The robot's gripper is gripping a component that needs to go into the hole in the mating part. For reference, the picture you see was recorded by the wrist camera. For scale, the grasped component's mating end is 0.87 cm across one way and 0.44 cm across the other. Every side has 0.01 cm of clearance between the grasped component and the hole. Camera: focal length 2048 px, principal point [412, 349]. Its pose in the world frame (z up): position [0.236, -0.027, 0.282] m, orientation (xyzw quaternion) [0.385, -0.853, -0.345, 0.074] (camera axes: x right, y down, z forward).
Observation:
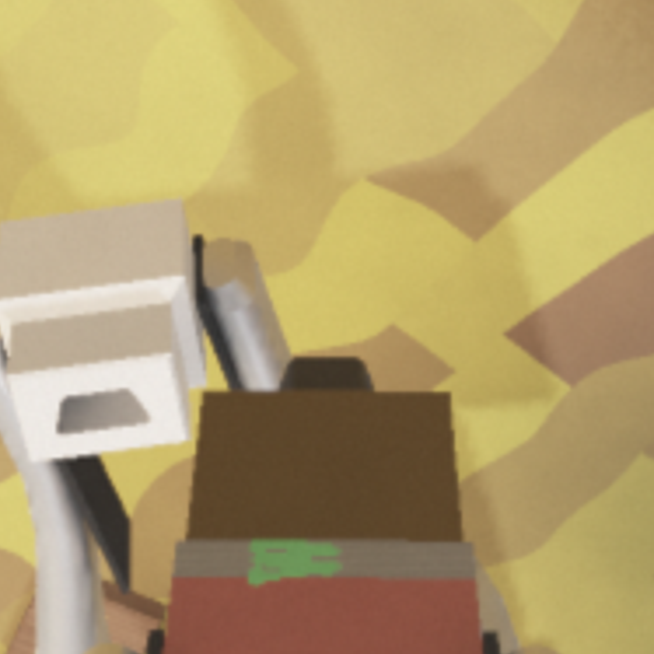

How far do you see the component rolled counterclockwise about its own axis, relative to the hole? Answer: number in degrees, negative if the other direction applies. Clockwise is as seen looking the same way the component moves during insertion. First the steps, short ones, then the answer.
Across its tip, its midline runs from [275, 377] to [377, 378]
Matched to the hole, that would run from [276, 383] to [377, 373]
So it's rolled about 8° clockwise
=> -8
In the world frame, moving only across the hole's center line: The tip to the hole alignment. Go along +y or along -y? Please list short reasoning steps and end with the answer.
Move right ≈ -19.8 mm, along [-0.70, -0.67, -0.24]
Move to the far side ≈ 12.3 mm, along [-0.69, 0.72, 0.03]
y: -19.8 × -0.67 + 12.3 × 0.72 = 22.1 mm
=> +y
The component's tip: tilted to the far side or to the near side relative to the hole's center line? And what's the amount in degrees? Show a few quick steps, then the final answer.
If it were straight, the component would be seen about 40° from end-on
It's seen about 32° from end-on
Its rear end leans 40 - 32 = 8° to the near side, so its tip points to the far side
=> far side, 8°
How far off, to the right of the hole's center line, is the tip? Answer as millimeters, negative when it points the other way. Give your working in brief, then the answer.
Tip at [326, 378], hole at [100, 411]
Gap along the axis ≈ 11.2 mm
Pushed straight in, it lands at [317, 296]
Its miss has a component of 221.8 px right
Scale that way ≈ 11.19 px/mm
Offset = 221.8 / 11.19 = 19.8 mm
=> 19.8
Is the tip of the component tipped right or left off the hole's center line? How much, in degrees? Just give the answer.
right, 4°
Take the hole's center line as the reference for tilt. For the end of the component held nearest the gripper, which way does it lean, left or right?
left
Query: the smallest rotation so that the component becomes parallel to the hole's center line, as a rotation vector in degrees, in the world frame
[-3, -9, -2]
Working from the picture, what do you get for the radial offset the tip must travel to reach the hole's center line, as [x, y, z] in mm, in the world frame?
[5.4, 22.1, 5.1]
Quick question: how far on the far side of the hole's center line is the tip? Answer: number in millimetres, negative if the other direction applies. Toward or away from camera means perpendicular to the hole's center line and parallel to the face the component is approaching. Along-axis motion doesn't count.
-12.3
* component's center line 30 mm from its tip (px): [324, 597]
